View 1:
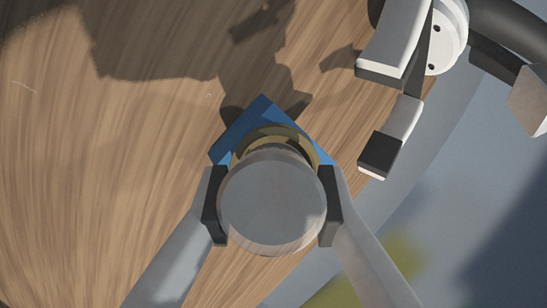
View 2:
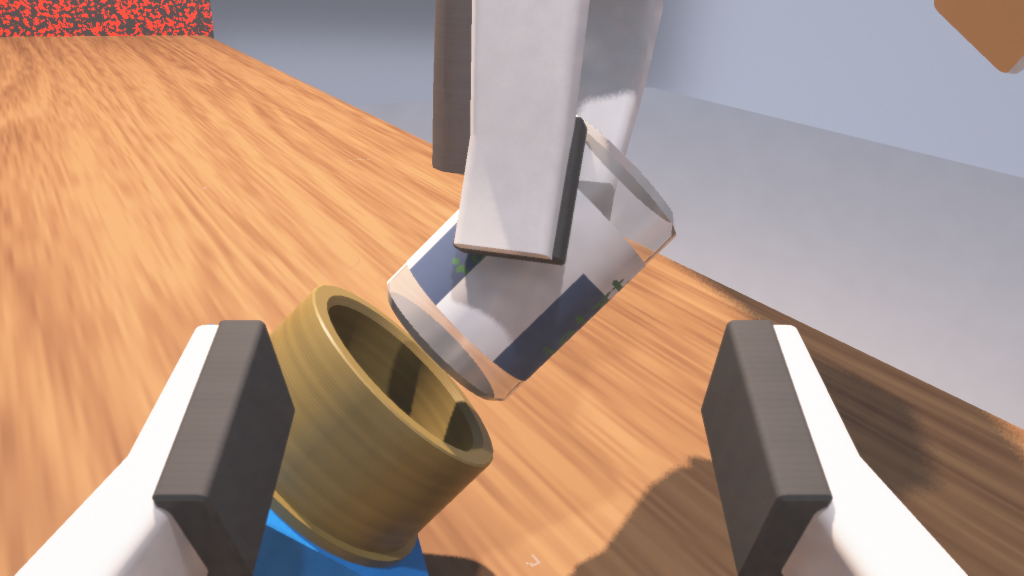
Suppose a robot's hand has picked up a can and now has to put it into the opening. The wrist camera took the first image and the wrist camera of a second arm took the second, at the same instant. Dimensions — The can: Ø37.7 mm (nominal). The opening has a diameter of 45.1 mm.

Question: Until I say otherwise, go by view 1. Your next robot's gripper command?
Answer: It's lined up and straight, so slide it straight in.
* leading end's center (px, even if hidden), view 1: (274, 175)
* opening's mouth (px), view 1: (275, 174)
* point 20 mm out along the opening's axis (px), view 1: (274, 182)
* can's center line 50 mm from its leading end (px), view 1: (271, 205)
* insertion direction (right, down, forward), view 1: [0.00, -0.13, 0.99]
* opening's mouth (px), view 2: (408, 371)
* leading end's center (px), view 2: (442, 345)
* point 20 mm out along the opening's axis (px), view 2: (470, 310)
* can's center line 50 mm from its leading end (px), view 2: (602, 188)
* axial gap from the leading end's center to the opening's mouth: 9.7 mm
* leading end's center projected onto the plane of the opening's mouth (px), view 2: (412, 374)
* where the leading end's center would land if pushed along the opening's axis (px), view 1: (274, 172)

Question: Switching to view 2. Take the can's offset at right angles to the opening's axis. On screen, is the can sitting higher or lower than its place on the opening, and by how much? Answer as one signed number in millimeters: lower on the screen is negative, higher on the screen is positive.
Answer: -1.2 mm

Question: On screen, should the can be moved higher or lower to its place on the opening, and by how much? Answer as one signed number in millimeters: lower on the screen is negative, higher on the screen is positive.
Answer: +1.2 mm
